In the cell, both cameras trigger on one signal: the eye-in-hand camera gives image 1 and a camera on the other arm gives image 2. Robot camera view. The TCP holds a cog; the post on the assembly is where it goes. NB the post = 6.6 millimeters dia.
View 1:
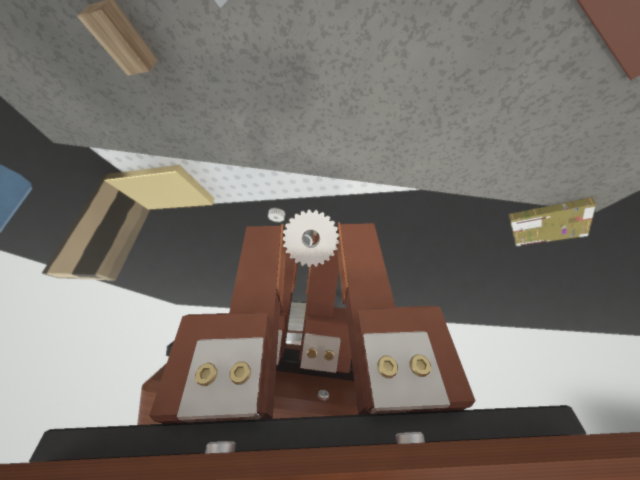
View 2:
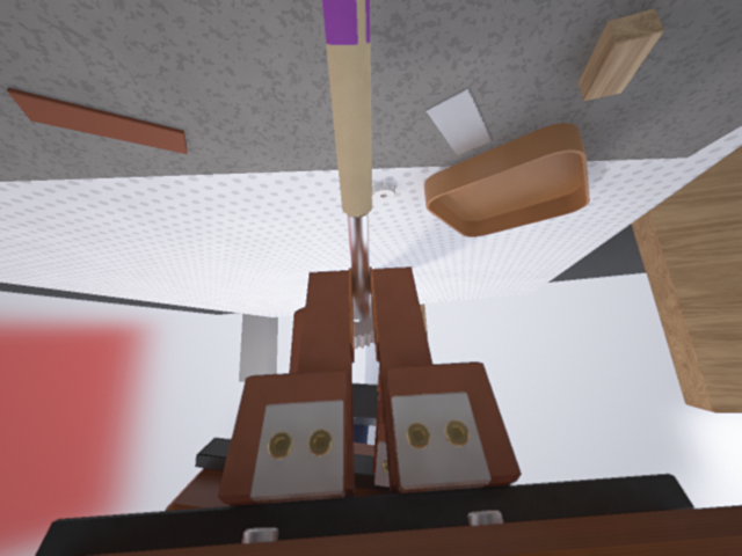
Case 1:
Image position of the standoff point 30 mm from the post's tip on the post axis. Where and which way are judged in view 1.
(298, 253)
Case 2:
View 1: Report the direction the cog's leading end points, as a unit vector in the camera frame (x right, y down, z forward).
[-0.03, -0.08, 1.00]
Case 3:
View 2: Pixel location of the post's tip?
(363, 315)
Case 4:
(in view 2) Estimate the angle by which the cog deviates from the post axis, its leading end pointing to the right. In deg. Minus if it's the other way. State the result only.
2
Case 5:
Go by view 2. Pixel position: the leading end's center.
(357, 314)
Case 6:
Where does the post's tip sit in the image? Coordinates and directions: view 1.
(304, 241)
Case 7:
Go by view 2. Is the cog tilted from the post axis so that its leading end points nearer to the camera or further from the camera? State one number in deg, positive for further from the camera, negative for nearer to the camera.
-1
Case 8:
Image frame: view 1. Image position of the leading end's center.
(310, 236)
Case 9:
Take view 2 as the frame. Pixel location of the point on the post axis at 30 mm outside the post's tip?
(365, 355)
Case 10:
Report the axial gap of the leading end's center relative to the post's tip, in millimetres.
2.5 mm
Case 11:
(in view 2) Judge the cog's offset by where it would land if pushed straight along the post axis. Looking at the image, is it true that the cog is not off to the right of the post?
Yes
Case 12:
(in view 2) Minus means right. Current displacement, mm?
2.4 mm
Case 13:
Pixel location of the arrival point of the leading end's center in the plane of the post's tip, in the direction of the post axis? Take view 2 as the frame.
(356, 310)
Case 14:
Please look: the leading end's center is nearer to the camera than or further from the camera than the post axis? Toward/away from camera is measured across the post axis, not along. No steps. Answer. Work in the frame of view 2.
Further
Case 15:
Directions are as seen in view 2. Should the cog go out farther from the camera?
No
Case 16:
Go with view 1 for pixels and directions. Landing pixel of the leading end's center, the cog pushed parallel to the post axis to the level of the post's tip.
(311, 236)
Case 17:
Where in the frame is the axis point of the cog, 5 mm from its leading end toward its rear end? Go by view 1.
(310, 237)
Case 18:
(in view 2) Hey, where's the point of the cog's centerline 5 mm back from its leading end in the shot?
(357, 321)
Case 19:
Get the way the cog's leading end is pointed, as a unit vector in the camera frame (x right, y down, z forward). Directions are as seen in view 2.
[0.02, -0.72, -0.70]
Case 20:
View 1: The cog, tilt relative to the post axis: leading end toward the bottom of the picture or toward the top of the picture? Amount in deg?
Down, 1°
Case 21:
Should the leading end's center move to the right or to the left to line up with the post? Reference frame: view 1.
Left
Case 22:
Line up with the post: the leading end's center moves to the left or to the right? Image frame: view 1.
Left
